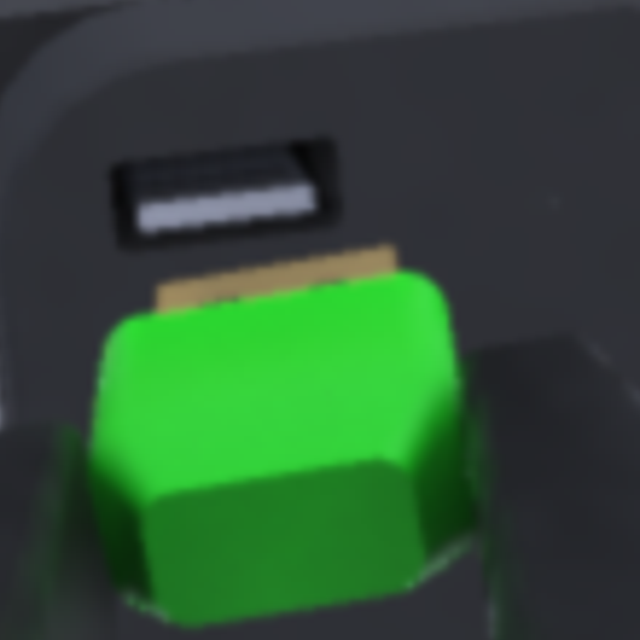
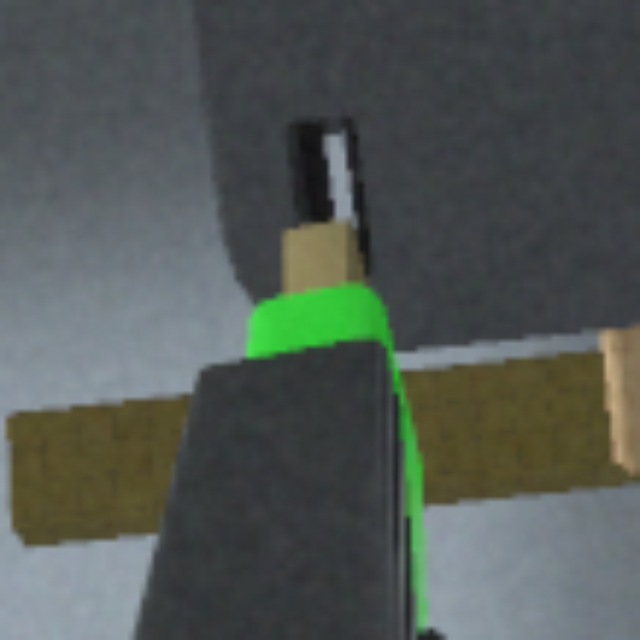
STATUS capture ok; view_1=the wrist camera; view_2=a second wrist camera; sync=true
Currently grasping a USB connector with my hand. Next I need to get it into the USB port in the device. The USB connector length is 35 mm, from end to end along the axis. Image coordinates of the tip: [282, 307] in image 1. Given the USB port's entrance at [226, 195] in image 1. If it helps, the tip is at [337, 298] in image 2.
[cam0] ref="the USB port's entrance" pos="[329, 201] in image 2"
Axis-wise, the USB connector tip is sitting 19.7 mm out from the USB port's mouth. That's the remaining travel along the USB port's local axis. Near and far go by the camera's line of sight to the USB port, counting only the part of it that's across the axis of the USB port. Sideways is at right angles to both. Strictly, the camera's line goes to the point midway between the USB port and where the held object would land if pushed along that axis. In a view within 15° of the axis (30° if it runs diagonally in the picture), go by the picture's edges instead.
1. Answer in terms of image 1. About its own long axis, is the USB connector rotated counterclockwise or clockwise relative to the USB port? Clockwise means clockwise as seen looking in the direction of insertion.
Counterclockwise
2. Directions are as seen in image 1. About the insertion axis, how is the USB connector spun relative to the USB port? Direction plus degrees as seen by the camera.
CCW 5°
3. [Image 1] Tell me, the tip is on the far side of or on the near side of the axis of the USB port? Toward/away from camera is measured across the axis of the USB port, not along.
Far side
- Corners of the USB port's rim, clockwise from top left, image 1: [107, 163], [337, 135], [344, 227], [116, 255]
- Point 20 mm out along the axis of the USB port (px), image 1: [279, 289]
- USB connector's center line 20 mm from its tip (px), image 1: [282, 432]
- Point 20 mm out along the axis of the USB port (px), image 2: [321, 303]
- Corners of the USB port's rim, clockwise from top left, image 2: [283, 123], [353, 114], [375, 277], [306, 284]
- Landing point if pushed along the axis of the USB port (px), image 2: [343, 198]
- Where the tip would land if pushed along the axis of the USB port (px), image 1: [230, 213]
